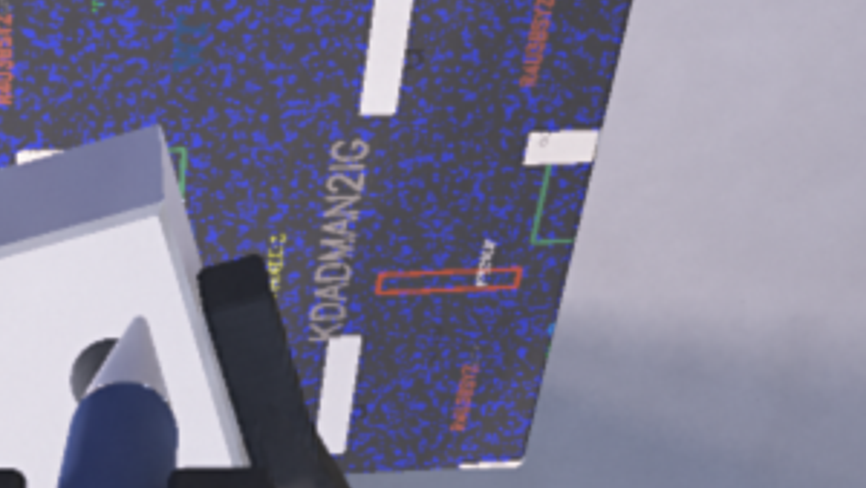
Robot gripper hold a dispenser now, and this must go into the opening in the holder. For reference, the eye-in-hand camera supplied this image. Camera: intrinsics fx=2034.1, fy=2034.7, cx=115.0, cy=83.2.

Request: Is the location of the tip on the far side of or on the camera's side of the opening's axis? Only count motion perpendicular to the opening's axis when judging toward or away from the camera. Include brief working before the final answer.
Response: Tip at (139, 324), opening at (115, 380)
Gap along the axis ≈ 13.8 mm
Pushed straight in, it lands at (139, 281)
Its miss has a component of 99.6 px towards the camera
Scale that way ≈ 8.7 px/mm
Offset = 99.6 / 8.7 = 11.4 mm
Answer: Camera's side
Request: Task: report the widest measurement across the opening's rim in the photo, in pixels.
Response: 91 px
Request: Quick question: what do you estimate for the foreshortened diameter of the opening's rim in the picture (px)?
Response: 85 px
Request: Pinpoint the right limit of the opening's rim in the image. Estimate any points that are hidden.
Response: (160, 380)
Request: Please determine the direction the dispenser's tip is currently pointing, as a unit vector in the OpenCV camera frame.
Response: [0.06, -0.20, 0.98]
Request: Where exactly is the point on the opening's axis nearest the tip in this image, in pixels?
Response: (113, 429)
